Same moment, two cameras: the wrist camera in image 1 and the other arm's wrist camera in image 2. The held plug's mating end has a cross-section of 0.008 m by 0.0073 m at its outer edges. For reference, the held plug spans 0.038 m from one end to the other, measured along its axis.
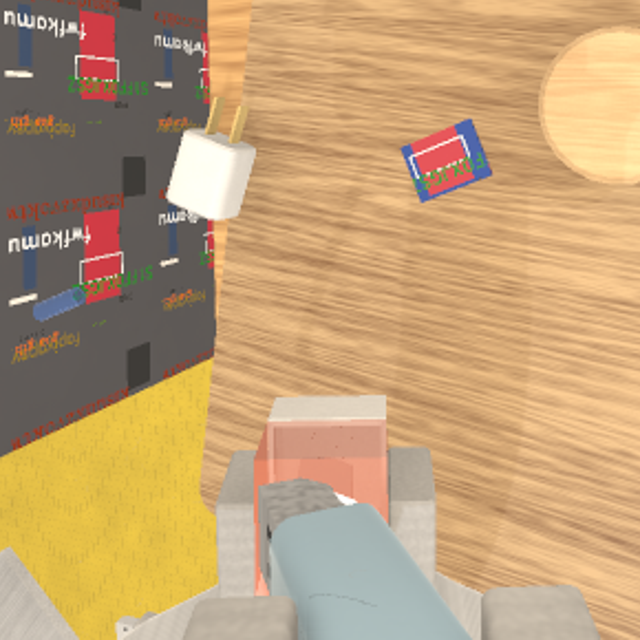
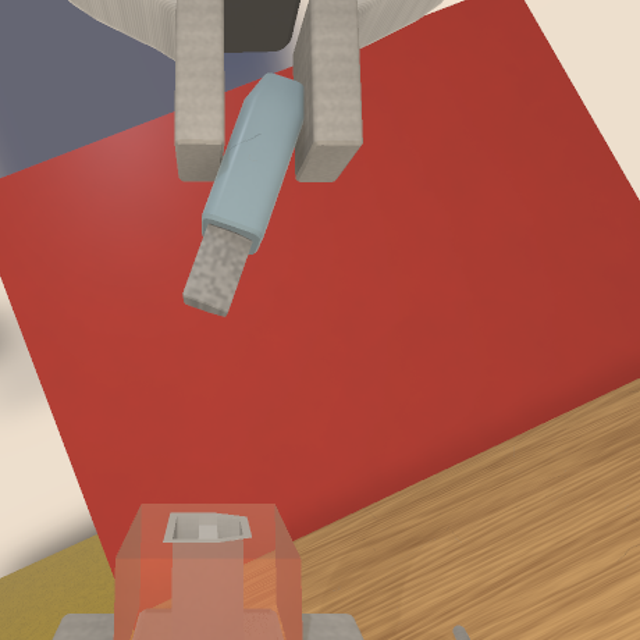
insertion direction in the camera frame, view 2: [0.00, 0.99, -0.11]
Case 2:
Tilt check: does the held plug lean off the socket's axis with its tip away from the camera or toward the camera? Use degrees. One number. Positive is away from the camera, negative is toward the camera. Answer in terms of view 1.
5
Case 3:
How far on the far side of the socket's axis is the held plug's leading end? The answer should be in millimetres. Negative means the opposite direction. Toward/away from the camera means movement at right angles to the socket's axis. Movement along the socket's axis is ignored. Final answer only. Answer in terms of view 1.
-15.7
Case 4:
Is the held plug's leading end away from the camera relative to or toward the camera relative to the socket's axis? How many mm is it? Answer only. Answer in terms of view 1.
toward, 15.7 mm
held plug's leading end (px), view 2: (204, 307)
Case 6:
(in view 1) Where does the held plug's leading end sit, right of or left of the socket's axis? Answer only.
left
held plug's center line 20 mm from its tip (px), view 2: (245, 192)
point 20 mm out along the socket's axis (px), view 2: (208, 355)
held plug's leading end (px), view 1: (294, 518)
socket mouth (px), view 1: (321, 527)
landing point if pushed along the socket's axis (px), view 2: (204, 491)
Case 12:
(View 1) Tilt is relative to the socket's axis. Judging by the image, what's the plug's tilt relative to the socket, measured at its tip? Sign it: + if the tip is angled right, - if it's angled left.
-19°
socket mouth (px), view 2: (208, 526)
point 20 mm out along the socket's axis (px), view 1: (308, 625)
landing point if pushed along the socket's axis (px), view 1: (316, 410)
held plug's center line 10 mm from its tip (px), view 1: (320, 569)
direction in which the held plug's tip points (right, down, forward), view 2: [-0.33, 0.93, -0.14]
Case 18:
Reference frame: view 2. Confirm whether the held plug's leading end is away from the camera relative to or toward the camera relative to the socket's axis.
away
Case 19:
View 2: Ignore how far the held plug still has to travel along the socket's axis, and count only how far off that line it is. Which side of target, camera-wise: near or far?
Far.
